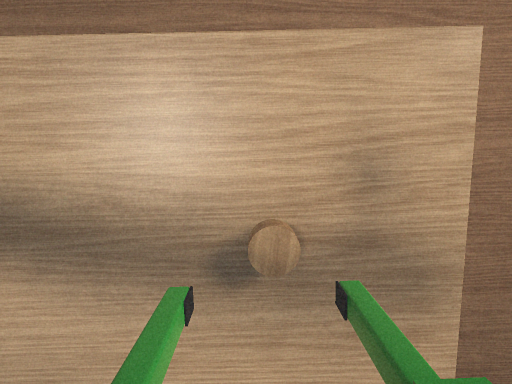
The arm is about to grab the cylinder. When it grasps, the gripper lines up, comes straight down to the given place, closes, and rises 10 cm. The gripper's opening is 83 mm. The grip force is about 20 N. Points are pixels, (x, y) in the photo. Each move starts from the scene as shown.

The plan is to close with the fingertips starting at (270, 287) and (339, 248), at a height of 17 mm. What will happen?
The fingers miss it, and close on air.

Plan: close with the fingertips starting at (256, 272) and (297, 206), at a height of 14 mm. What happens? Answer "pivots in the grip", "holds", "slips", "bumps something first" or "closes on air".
holds

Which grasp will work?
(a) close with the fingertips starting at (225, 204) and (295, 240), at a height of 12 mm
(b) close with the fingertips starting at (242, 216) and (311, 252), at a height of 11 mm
(b)
